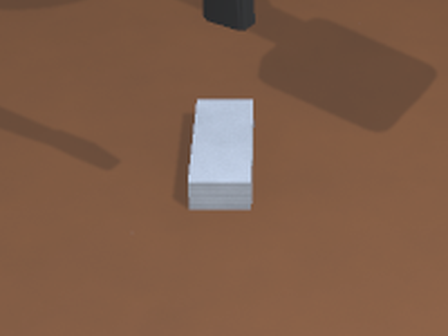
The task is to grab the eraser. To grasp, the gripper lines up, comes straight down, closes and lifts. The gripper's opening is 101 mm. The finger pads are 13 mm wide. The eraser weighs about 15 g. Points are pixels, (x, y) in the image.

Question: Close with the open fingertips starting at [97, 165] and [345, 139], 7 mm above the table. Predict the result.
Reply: It's held firmly, and lifts cleanly.
